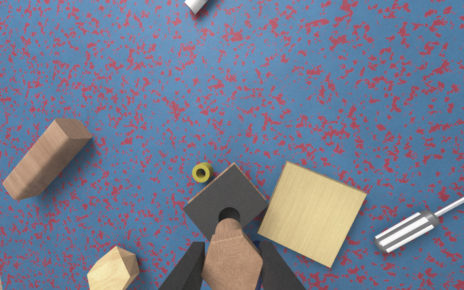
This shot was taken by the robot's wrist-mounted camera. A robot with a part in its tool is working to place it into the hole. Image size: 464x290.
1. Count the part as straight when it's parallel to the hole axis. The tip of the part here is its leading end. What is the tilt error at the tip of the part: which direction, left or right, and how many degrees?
Left, 2°
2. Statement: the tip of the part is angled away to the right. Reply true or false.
false
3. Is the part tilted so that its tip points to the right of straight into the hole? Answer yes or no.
no
